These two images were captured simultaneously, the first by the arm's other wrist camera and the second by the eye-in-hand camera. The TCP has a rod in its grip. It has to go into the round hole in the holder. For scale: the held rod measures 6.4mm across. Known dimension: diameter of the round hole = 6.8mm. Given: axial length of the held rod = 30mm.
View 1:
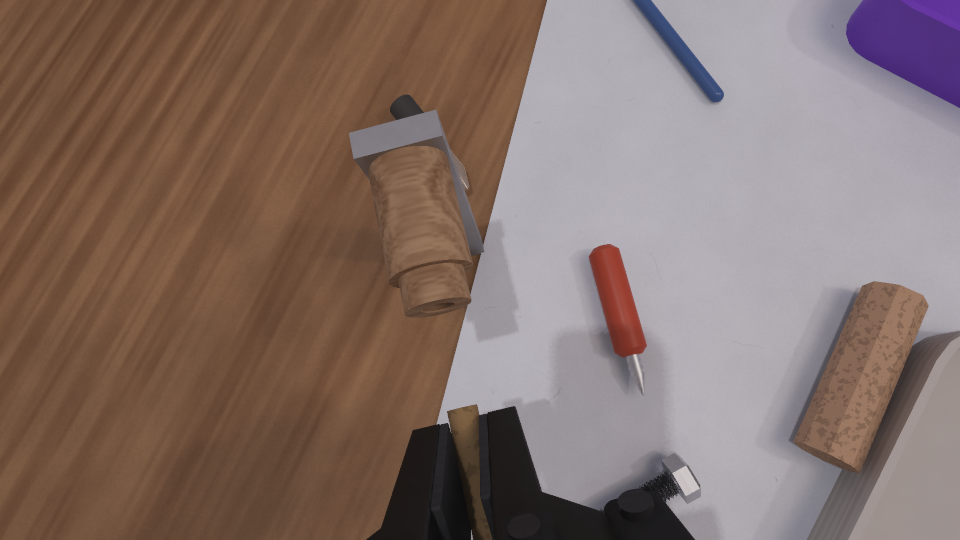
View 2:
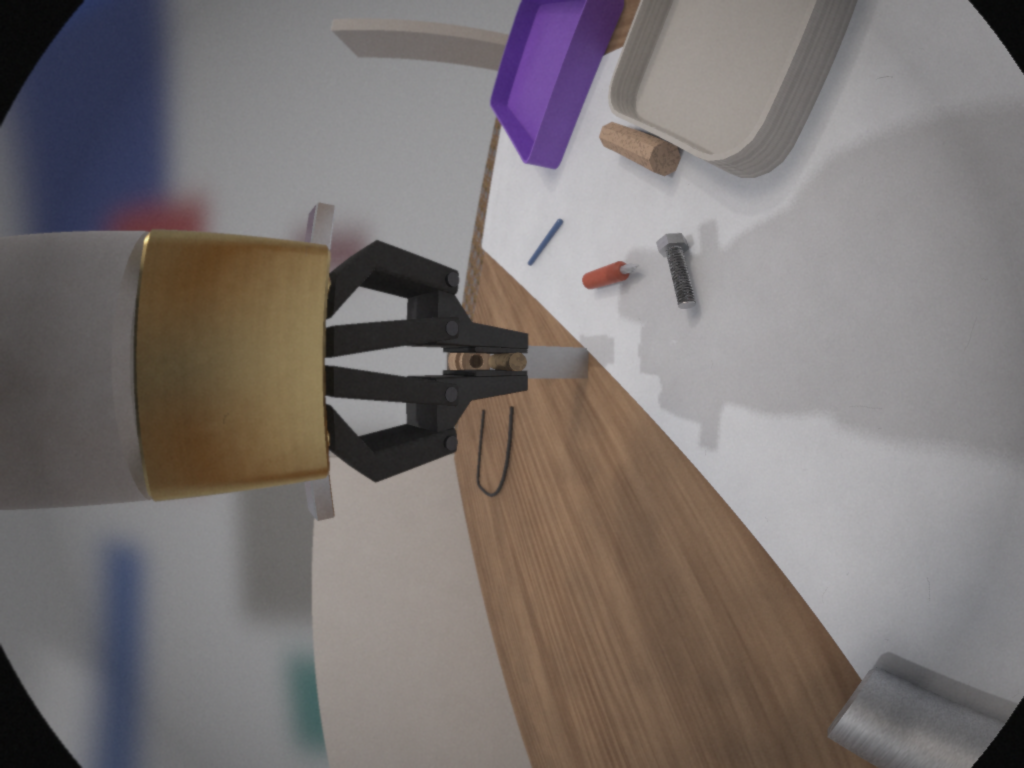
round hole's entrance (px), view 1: (438, 307)
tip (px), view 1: (462, 407)
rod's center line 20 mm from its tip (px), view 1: (483, 509)
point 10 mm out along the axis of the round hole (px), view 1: (448, 353)
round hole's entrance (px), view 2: (476, 361)
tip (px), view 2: (495, 361)
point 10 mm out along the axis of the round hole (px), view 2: (481, 361)
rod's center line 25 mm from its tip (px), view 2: (513, 361)
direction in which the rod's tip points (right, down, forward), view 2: [-0.34, -0.07, 0.94]
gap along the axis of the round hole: 21.1 mm
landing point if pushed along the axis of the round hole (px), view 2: (484, 361)
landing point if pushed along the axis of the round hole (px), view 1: (441, 310)
